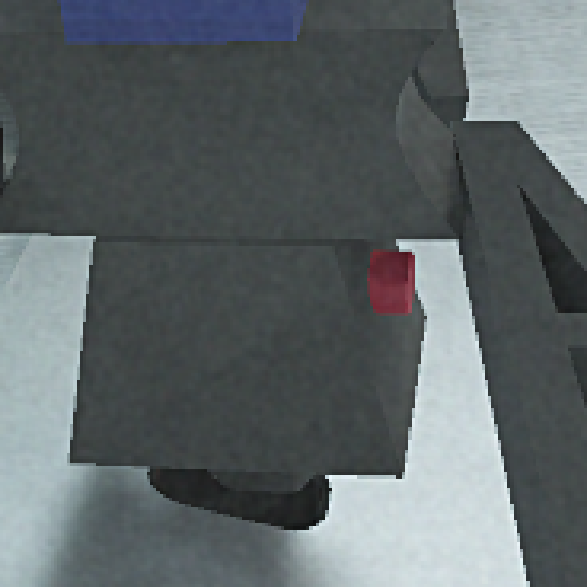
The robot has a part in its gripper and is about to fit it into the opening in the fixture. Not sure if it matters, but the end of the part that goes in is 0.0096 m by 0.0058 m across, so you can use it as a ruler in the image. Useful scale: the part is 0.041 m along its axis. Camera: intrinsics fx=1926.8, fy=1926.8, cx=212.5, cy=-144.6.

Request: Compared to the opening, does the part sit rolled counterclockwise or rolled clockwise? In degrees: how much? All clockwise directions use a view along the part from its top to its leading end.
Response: 1.8° clockwise
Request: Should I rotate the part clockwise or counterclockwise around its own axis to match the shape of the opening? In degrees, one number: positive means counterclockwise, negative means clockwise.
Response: 1.8
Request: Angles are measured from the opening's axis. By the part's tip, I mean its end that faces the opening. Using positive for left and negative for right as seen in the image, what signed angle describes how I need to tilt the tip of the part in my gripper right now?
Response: 15.4°
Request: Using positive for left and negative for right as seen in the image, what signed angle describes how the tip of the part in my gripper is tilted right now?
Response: -15.4°
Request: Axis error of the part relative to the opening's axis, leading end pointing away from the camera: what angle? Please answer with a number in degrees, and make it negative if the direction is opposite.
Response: 7.1
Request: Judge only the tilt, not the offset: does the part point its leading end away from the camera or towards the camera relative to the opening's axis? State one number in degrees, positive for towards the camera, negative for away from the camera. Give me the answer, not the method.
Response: -7.1
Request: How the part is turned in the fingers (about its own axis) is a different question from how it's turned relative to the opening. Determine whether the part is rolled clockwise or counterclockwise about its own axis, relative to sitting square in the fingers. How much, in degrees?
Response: 10.7° clockwise
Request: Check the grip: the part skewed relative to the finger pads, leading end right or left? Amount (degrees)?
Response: 6.5° right
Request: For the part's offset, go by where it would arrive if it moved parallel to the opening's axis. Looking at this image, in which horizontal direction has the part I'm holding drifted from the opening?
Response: To the right.
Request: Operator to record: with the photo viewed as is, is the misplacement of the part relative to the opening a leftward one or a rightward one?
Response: Rightward
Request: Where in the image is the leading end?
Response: (265,472)
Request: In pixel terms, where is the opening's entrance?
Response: (239,479)
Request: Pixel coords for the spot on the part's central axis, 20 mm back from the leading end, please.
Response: (226,182)
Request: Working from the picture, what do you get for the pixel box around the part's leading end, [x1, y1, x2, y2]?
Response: [221, 453, 310, 492]
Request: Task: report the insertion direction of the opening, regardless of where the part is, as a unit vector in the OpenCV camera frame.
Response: [-0.17, 0.93, 0.32]
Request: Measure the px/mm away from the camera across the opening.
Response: 10.6
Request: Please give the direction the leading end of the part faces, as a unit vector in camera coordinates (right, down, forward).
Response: [0.12, 0.91, 0.40]
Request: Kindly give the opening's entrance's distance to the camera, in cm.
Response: 11.8 cm
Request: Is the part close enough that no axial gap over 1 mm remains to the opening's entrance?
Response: yes
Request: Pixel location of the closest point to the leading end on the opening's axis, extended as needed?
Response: (242,467)
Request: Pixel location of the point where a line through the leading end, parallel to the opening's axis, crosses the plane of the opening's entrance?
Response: (263,485)
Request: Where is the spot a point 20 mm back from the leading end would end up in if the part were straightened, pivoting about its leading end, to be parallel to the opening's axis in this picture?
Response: (329,169)
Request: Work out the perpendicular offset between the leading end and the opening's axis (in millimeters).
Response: 1.4
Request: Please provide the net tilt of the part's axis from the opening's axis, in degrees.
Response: 16.9
